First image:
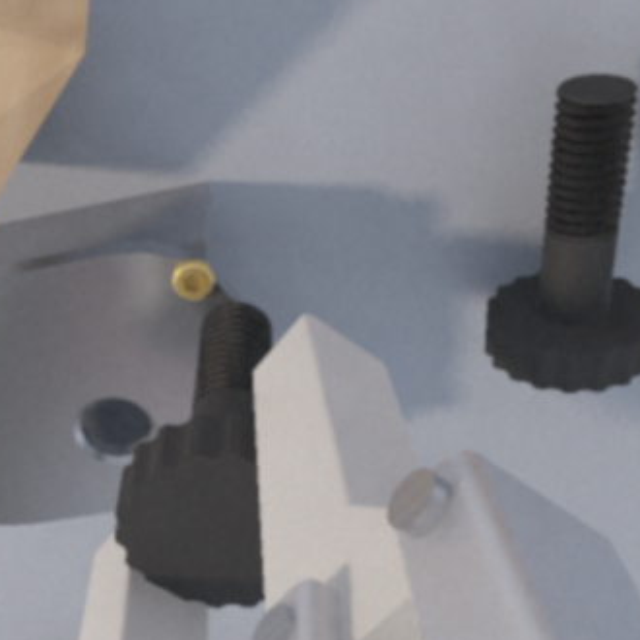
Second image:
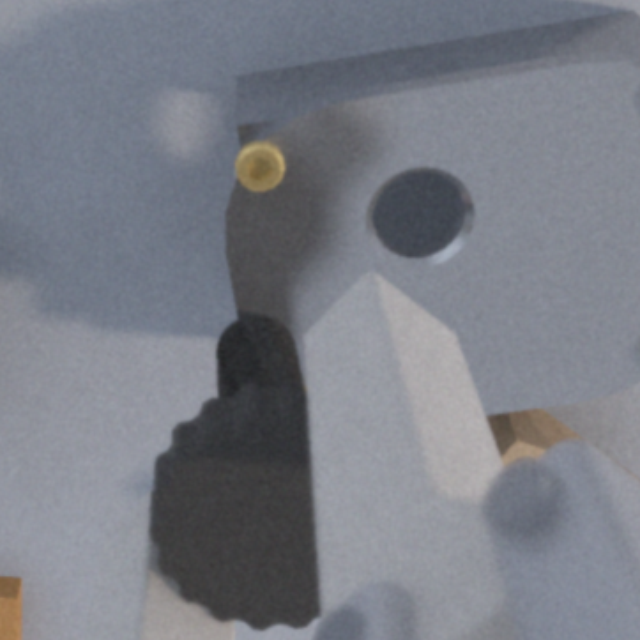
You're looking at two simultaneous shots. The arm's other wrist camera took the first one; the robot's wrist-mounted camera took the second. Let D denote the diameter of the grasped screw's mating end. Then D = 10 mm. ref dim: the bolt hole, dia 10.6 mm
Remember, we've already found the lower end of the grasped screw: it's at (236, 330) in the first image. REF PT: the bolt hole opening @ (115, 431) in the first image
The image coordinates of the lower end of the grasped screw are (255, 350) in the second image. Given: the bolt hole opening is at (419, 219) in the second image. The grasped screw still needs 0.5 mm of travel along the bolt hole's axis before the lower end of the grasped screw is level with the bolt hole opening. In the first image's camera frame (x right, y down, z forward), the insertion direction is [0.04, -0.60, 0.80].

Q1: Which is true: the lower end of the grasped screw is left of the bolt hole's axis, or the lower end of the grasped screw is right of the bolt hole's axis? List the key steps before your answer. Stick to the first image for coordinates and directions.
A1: Tip at (236, 330), bolt hole at (115, 431)
Gap along the axis ≈ 0.5 mm
Pushed straight in, it lands at (236, 328)
Its miss has a component of 110.4 px right
Scale that way ≈ 7.06 px/mm
Offset = 110.4 / 7.06 = 15.6 mm
Answer: right

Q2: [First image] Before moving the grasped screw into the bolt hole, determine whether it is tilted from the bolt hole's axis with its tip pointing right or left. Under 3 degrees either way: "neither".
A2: neither

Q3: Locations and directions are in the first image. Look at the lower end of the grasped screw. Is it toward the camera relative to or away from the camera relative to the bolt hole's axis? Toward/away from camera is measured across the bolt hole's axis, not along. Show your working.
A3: The first image: tip at (236, 330), bolt hole at (115, 431)
The second image: tip at (255, 350), bolt hole at (419, 219)
Let g be the gap along the axis, d the offset away from the first image's camera, and s the offset to the right in the first image
s ≈ 15.6 mm
In the first image it looks -16.3 mm out along the axis: 0.6 g + 0.8 d - 0.07 s = -16.3
In the second image it looks 8.1 mm out along the axis: 0.42 g - 0.78 d - 0.47 s = 8.1
Solving: g = 0.6 mm, d = -19.5 mm
Answer: toward

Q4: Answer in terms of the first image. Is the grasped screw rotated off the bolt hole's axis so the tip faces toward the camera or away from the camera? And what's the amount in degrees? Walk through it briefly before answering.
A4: If it were straight, the grasped screw would be seen about 31° from end-on
It's seen about 35° from end-on
Its rear end leans 35 - 31 = 4° away from the camera, so its tip points toward the camera
Answer: toward, 4 degrees

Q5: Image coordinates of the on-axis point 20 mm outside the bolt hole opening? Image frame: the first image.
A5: (100, 521)

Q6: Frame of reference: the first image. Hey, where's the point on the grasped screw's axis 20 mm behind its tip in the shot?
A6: (230, 424)

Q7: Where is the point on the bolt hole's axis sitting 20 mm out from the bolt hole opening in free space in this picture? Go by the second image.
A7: (446, 298)

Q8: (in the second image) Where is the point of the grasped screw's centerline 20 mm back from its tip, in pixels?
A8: (265, 430)

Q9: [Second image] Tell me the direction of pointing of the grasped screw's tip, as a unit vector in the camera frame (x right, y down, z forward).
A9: [-0.03, -0.48, 0.88]

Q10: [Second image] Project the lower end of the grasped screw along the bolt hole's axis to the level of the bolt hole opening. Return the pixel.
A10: (255, 348)
